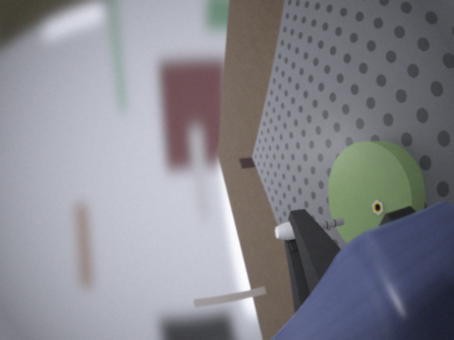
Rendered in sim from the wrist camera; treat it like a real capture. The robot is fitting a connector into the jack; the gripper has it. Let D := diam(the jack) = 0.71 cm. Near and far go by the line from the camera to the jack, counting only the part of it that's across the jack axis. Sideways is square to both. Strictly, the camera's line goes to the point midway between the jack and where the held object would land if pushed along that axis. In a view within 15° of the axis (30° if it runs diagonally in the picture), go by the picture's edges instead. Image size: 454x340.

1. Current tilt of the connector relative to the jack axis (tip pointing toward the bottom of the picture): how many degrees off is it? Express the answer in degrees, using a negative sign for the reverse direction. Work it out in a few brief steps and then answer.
Tip at (342, 221)
50 mm back along its center line: (284, 231)
If it were straight, that would be at (289, 237)
The difference has a component of 7.2 px toward the top of the picture
At about 1.45 px/mm, that's 7.2 / 1.45 = 5.0 mm
Its tail end leans asin(5.0 / 50) = 6° that way, so its tip points toward the bottom of the picture
So: 6
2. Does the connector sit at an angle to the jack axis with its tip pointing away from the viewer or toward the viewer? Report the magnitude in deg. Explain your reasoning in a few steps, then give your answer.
If it were straight, the connector would be seen about 47° from end-on
It's seen about 54° from end-on
Its tail end leans 54 - 47 = 7° away from the viewer, so its tip points toward the viewer
So: toward, 7 degrees
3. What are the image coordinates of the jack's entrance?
(377, 207)
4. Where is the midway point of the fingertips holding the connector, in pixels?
(293, 223)
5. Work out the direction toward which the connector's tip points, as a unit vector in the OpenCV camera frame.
[1.00, -0.06, 0.02]
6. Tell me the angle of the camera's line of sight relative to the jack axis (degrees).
36 degrees
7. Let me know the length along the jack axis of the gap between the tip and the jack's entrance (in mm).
50.7 mm
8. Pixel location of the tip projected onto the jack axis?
(342, 221)
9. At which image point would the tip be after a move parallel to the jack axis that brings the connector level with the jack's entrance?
(377, 207)
